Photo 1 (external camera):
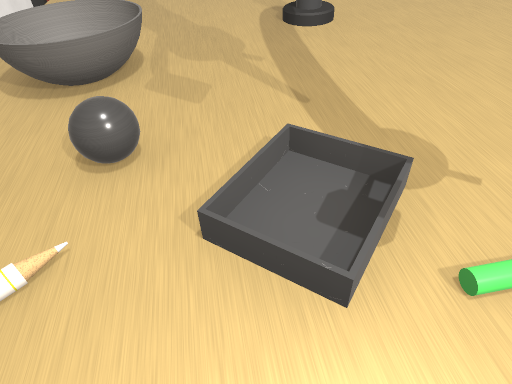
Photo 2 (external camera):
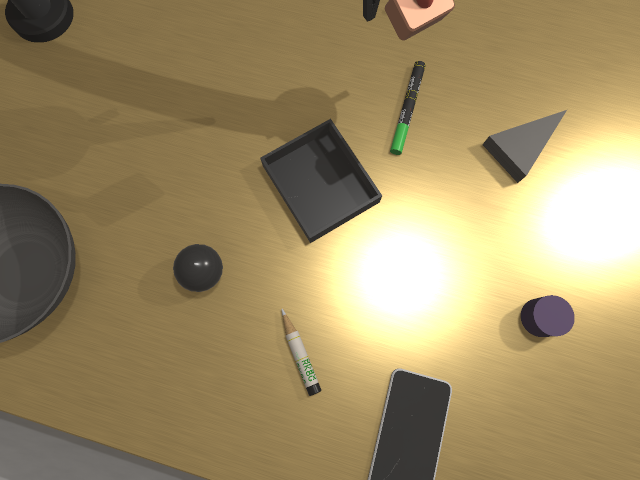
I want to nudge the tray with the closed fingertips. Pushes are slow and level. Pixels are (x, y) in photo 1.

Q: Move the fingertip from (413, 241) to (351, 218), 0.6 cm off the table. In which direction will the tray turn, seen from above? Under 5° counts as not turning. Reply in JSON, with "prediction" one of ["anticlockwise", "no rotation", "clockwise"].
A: {"prediction": "no rotation"}
